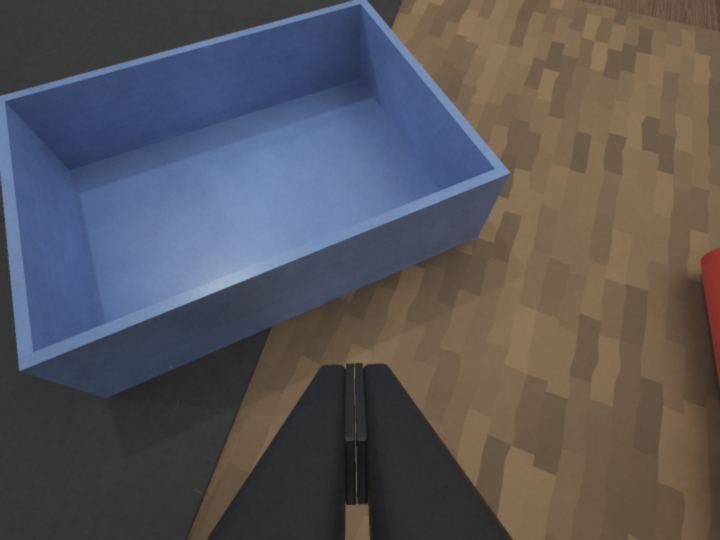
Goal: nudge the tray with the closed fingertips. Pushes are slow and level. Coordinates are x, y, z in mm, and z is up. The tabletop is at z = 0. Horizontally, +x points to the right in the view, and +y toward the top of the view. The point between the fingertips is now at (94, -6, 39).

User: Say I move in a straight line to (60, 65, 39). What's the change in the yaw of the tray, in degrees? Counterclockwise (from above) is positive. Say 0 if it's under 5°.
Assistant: 0

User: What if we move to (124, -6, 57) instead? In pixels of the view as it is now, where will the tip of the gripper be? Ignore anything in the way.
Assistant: (474, 375)

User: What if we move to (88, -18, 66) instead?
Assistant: (325, 421)

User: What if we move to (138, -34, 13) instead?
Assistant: (492, 495)

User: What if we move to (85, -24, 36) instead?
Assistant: (321, 457)

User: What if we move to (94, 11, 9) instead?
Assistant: (355, 358)

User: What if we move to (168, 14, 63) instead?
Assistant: (639, 292)

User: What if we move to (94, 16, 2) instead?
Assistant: (355, 350)

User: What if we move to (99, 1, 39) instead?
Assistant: (372, 365)
